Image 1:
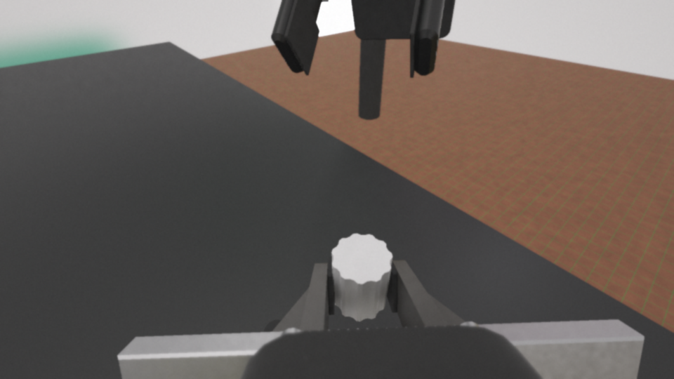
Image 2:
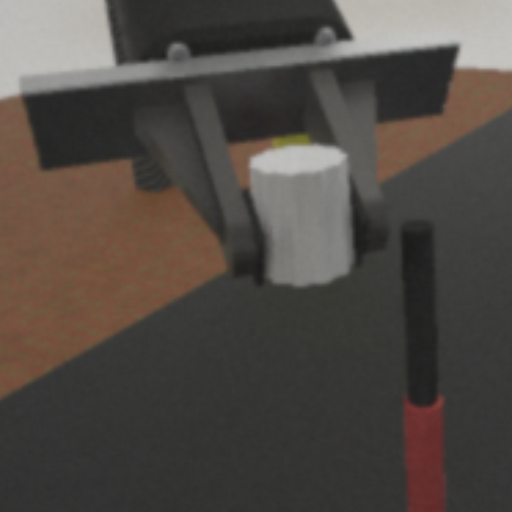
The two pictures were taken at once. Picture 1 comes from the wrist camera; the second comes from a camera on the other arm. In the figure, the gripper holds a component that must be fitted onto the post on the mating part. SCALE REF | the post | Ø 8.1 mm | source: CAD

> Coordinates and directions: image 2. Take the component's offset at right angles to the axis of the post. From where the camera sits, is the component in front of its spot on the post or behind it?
in front
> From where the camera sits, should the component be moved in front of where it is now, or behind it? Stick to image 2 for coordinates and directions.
behind
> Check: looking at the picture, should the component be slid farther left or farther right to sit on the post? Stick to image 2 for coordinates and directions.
Farther right
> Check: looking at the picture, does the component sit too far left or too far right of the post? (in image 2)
Too far left
